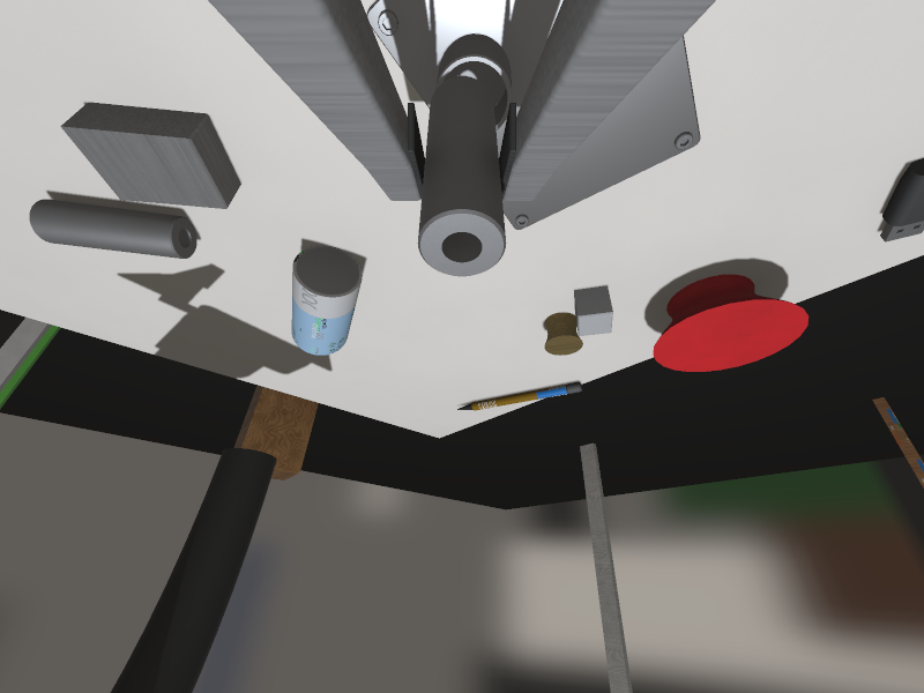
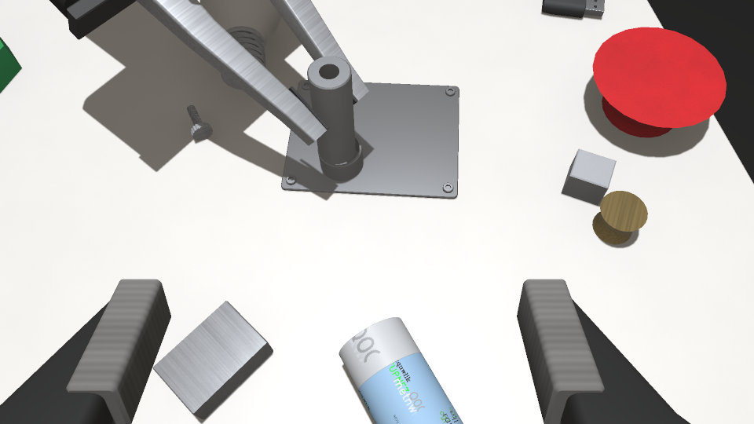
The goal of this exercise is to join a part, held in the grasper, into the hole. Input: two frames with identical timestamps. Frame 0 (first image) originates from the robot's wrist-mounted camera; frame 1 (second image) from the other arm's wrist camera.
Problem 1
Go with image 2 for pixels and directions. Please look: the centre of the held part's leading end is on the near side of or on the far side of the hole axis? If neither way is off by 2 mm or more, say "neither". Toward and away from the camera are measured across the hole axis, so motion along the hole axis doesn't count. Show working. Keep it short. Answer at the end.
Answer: Image 2: tip at (336, 148), hole at (339, 147)
Image 1: tip at (461, 112), hole at (473, 100)
Let g be the gap along the axis, d the offset away from image 2's camera, and s the offset to the right in image 2
s ≈ -1.6 mm
In image 2 it looks -0.2 mm out along the axis: 0.56 g + 0.83 d = -0.2
In image 1 it looks 3.2 mm out along the axis: 0.42 g - 0.7 d + 0.58 s = 3.2
Solving: g = 4.4 mm, d = -3.2 mm
Final answer: Near side
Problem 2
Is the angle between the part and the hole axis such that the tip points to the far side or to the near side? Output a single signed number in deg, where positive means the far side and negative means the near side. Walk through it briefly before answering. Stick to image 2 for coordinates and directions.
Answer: If it were straight, the part would be seen about 34° from end-on
It's seen about 36° from end-on
Its tail end leans 36 - 34 = 2° to the far side, so its tip points to the near side
Final answer: -2
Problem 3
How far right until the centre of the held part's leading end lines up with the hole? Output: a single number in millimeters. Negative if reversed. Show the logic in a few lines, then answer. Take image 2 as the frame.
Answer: Tip at (336, 148), hole at (339, 147)
Gap along the axis ≈ 4.5 mm
Pushed straight in, it lands at (337, 153)
Its miss has a component of 3.0 px left
Scale that way ≈ 1.84 px/mm
Offset = 3.0 / 1.84 = 1.6 mm
Final answer: +1.6
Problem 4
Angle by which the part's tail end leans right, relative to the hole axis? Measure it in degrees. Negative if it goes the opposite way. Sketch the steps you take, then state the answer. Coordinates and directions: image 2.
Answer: Tip at (336, 148)
50 mm back along its center line: (330, 85)
If it were straight, that would be at (327, 88)
The difference has a component of 3.6 px right
At about 2.17 px/mm, that's 3.6 / 2.17 = 1.7 mm
Its tail end leans asin(1.7 / 50) = 2° that way, so its tip points left
Final answer: +2
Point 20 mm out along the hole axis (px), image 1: (471, 136)
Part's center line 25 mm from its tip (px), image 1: (461, 159)
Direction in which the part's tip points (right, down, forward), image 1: [0.00, -0.85, 0.53]
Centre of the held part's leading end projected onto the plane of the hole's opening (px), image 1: (462, 105)
